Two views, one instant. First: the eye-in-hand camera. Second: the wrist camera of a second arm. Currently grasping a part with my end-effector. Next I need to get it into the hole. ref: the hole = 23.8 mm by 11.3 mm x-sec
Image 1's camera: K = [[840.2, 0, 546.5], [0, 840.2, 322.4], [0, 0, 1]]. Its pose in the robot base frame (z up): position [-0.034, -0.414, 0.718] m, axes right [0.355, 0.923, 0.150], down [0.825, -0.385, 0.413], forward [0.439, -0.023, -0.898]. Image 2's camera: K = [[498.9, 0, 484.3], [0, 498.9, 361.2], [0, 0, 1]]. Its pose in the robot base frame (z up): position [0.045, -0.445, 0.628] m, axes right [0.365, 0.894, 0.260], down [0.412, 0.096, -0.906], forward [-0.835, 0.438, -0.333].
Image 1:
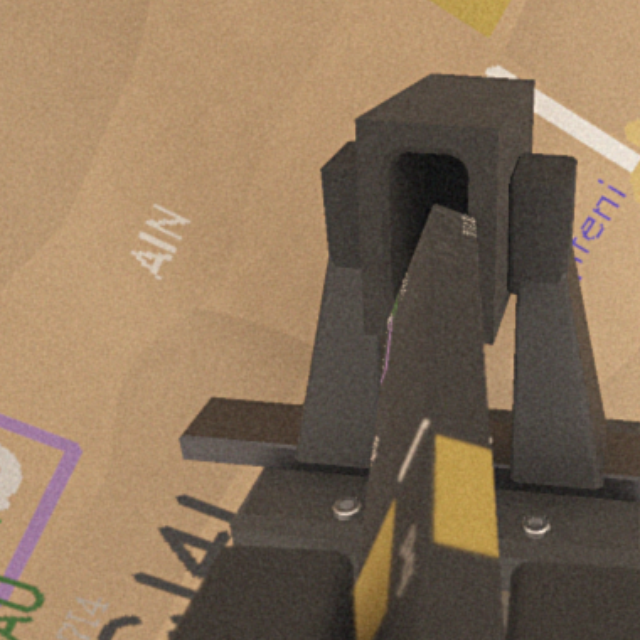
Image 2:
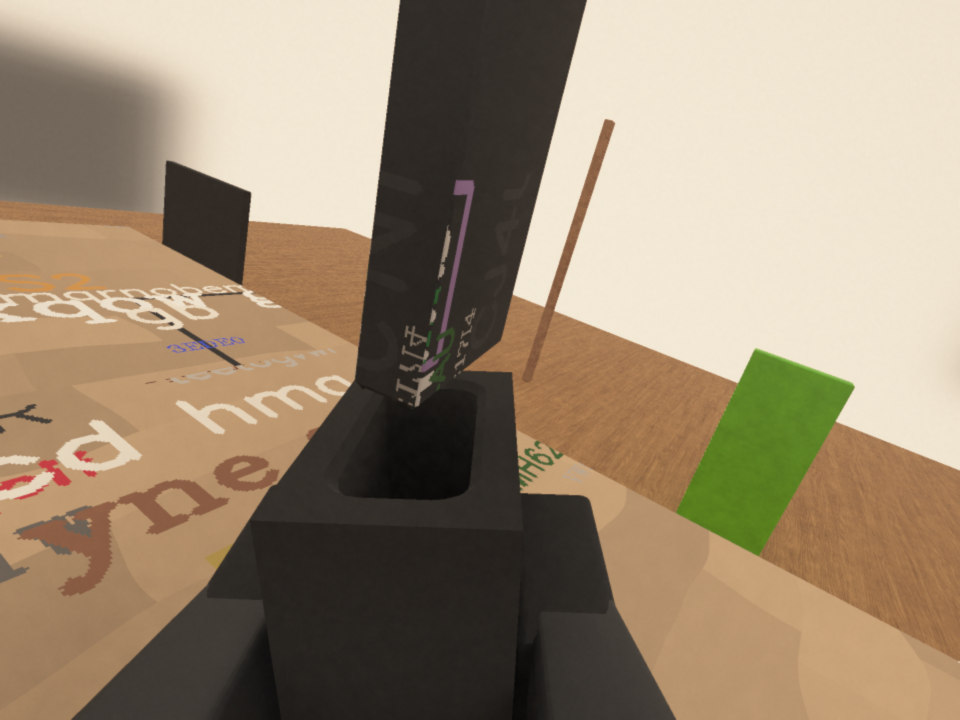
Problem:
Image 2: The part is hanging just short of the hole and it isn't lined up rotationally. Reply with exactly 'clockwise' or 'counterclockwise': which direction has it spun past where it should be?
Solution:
clockwise

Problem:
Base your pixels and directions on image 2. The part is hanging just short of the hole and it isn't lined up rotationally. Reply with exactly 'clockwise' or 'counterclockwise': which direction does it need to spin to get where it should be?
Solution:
counterclockwise

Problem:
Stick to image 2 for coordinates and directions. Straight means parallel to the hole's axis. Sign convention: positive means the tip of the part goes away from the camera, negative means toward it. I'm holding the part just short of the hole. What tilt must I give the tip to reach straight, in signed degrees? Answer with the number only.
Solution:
-7

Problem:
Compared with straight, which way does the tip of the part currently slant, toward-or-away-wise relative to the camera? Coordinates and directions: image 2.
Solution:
Away from the camera

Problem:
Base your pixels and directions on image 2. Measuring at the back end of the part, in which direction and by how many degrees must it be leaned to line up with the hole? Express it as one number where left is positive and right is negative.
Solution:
+10°

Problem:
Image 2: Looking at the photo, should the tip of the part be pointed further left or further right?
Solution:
It should be pointed further right.

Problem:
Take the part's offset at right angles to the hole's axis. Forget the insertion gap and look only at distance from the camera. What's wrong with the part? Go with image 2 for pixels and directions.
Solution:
Too close to the camera.

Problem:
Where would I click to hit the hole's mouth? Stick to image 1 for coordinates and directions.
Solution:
x=427, y=237

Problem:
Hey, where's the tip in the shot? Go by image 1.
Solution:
x=431, y=267

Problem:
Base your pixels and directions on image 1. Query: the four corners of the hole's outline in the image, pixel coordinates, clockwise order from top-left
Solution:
x=386, y=151, x=467, y=157, x=465, y=317, x=390, y=311

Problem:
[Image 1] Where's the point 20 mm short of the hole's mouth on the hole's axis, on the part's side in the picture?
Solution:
x=391, y=288

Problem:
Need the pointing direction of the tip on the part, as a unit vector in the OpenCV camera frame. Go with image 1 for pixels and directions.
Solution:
[-0.10, -0.50, 0.86]

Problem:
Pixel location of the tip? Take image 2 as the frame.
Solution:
x=437, y=363

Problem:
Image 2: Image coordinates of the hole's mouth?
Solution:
x=419, y=424

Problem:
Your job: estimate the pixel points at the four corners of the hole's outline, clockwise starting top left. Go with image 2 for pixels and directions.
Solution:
x=388, y=379, x=479, y=382, x=468, y=494, x=326, y=489

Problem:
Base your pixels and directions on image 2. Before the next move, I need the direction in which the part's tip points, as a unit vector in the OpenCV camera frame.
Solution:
[-0.21, 0.88, 0.42]

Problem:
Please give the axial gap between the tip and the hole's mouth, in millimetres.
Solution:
7.3 mm

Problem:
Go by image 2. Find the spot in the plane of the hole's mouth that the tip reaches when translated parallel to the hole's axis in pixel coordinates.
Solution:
x=437, y=433

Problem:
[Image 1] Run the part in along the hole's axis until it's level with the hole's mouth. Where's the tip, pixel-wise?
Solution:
x=441, y=250
